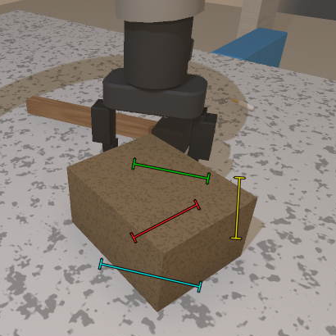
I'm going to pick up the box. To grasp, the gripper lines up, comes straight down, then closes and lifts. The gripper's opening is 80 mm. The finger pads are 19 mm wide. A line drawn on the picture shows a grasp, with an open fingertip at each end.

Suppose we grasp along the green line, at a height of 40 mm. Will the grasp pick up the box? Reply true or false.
false
